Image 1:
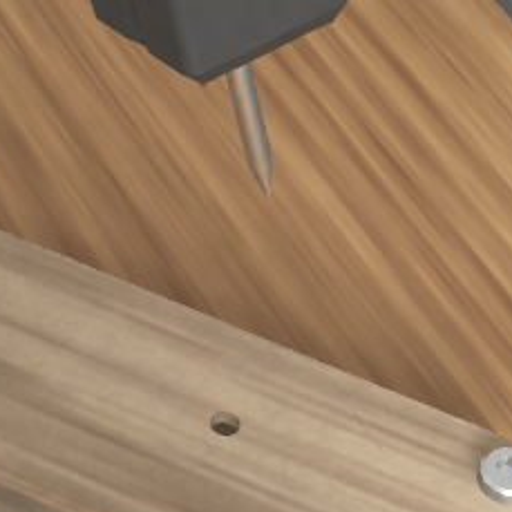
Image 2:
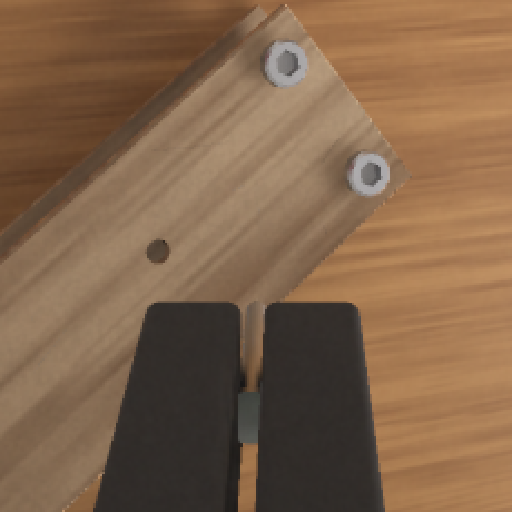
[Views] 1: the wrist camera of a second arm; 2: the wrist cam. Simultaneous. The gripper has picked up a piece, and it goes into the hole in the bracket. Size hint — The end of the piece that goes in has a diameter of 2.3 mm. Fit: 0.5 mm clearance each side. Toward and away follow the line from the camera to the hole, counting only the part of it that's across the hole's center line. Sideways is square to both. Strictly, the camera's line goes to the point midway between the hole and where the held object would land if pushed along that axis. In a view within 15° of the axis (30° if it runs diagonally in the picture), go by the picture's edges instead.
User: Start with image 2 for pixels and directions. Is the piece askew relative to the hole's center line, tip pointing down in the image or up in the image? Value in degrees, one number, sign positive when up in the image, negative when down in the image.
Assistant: 20
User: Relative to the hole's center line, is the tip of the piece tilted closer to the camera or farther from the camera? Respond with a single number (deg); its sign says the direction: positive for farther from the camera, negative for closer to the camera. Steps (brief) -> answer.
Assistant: Tip at (257, 300)
20 mm back along its center line: (252, 378)
If it were straight, that would be at (338, 337)
The difference has a component of 51.4 px closer to the camera
At about 9.5 px/mm, that's 51.4 / 9.5 = 5.4 mm
Its back end leans asin(5.4 / 20) = 16° that way, so its tip points farther from the camera
Final answer: 16
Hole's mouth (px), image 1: (225, 423)
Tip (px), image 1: (268, 197)
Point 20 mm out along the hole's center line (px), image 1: (251, 296)
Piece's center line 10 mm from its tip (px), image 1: (245, 98)
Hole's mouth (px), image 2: (158, 251)
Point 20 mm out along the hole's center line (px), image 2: (212, 276)
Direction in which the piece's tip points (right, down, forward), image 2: [0.00, -0.31, 0.95]
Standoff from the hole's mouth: 33.6 mm
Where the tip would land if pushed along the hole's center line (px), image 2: (158, 254)
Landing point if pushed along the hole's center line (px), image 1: (222, 425)
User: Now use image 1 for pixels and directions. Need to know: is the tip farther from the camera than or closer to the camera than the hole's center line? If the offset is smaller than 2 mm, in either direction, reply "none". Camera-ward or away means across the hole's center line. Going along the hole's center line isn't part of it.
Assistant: none
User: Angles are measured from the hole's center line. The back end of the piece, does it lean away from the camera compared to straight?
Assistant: Yes
